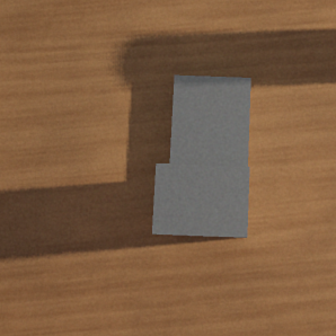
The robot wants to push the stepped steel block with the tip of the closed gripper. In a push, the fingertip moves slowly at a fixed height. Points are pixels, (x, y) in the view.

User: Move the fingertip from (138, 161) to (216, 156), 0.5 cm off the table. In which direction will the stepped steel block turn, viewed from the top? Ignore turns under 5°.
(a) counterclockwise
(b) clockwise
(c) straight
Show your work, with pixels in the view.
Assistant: In the view, it goes mostly right.
The center of mass is at (206, 184). Projected to the push's height, it's at (208, 188).
The push's line passes above the center of mass.
Pushing right, above the center of mass, turns it clockwise.
Answer: b
